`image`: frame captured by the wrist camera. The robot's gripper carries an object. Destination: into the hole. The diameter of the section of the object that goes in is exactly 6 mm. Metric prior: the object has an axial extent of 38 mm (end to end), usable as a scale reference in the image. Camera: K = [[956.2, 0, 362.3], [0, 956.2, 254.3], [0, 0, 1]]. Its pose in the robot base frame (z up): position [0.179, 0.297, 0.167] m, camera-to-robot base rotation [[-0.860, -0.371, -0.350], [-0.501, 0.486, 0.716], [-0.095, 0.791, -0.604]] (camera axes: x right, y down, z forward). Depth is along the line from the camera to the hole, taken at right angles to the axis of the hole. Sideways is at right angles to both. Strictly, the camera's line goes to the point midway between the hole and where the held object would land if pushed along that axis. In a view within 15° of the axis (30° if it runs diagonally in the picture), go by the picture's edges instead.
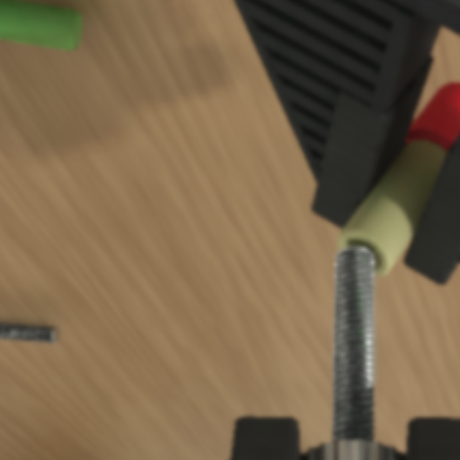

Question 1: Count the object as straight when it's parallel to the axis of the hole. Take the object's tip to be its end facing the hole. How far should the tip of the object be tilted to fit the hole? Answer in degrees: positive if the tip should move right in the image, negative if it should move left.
+29.1°

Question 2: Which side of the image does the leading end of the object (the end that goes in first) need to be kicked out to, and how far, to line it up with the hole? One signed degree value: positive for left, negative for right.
-29.1°

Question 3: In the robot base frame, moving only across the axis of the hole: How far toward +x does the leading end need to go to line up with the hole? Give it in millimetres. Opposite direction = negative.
-1

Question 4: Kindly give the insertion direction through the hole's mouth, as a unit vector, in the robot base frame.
[-0.37, -0.14, -0.92]

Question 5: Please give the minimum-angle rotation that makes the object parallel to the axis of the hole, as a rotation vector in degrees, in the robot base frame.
[-7, 28, -1]

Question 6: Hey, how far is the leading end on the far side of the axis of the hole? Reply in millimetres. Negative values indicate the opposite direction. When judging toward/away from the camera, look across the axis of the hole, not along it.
-3

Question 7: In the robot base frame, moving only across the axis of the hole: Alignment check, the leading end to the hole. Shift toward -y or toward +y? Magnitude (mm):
2 mm +y

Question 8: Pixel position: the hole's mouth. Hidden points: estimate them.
[362, 255]

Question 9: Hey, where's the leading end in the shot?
[354, 256]

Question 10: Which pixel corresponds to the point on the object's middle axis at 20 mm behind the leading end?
[353, 376]

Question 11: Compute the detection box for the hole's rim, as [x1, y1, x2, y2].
[343, 238, 382, 271]

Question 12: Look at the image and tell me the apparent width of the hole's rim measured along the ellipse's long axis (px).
44

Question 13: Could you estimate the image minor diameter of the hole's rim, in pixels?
26

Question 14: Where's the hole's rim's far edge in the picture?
[355, 265]

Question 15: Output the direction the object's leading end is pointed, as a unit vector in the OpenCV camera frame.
[0.00, -0.84, 0.55]

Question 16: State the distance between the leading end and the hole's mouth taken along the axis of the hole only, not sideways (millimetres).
3

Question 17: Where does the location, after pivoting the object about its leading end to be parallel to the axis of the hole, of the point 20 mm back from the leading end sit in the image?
[285, 351]

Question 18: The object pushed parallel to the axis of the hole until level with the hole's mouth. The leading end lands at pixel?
[363, 243]
